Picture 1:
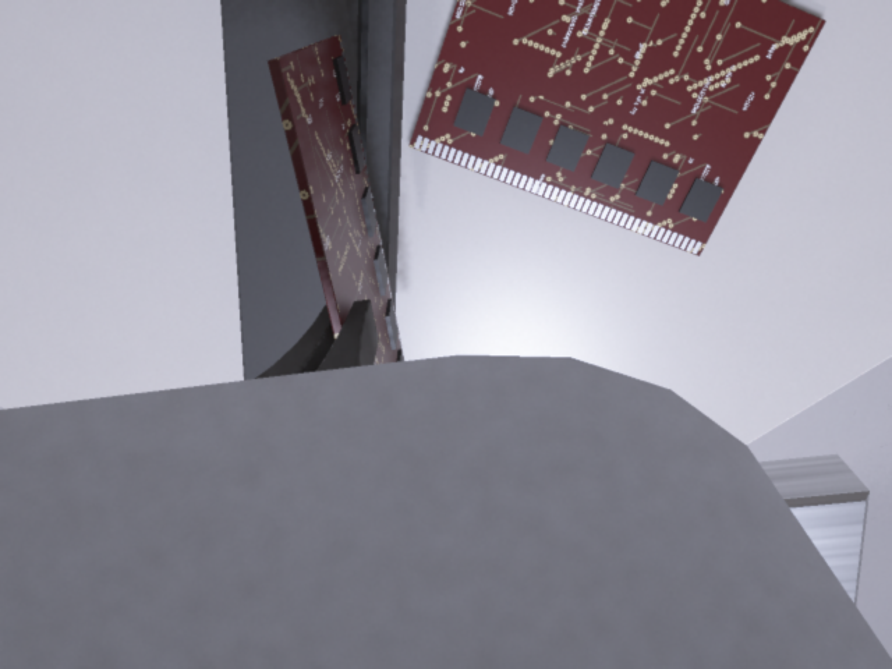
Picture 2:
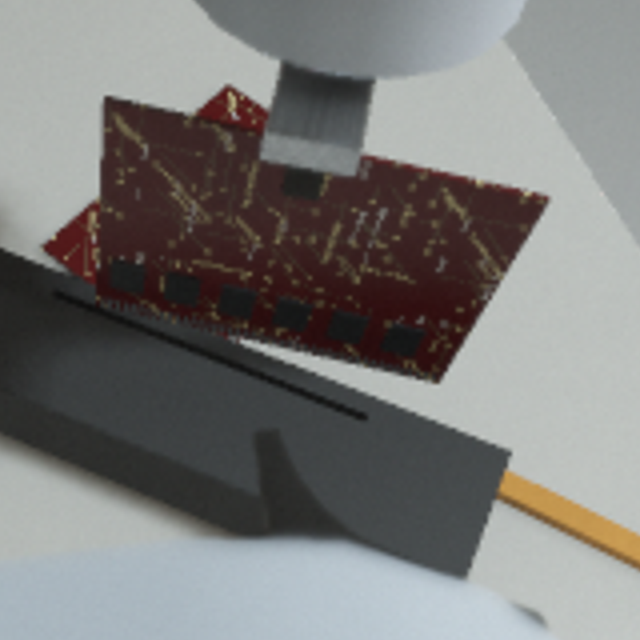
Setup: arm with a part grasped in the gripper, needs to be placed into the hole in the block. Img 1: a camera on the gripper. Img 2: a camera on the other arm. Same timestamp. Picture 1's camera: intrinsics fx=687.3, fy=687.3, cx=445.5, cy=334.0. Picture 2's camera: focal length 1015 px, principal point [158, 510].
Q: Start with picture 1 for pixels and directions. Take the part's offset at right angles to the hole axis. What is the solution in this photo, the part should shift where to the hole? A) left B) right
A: A

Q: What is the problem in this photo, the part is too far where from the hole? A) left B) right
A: B

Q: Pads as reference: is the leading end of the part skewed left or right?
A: Left

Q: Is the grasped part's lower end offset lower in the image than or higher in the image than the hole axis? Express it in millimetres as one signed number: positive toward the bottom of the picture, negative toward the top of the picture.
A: 15.0

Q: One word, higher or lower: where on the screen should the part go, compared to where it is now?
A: higher

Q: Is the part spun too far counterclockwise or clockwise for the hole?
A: Counterclockwise

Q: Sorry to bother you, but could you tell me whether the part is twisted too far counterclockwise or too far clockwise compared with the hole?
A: Counterclockwise

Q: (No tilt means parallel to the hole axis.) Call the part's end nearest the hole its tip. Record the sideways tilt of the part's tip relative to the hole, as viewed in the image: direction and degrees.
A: Left, 3°

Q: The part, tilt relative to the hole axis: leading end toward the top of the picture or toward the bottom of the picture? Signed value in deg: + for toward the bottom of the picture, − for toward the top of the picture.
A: -2

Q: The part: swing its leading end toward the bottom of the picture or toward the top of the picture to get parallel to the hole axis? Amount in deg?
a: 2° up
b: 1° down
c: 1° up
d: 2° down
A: d
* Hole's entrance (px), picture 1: [361, 167]
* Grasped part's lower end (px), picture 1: [376, 234]
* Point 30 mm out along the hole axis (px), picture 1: [340, 192]
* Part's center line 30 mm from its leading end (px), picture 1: [366, 278]
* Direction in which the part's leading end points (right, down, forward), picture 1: [-0.02, -0.44, 0.90]
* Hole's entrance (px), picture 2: [205, 353]
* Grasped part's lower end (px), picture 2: [267, 342]
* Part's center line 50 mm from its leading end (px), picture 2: [306, 210]
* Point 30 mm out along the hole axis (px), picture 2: [213, 287]
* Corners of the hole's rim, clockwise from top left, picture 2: [58, 290], [363, 413], [360, 420], [54, 297]
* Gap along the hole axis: 8.0 mm
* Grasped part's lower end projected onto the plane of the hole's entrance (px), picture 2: [263, 358]
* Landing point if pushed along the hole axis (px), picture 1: [380, 226]
